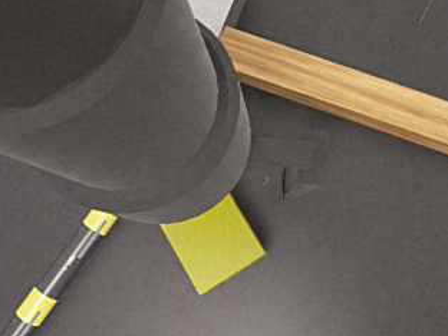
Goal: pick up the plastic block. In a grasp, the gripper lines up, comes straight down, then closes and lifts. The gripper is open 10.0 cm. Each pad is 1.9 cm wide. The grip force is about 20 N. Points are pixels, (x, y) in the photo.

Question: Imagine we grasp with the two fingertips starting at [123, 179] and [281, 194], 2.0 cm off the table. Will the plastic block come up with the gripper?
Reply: No
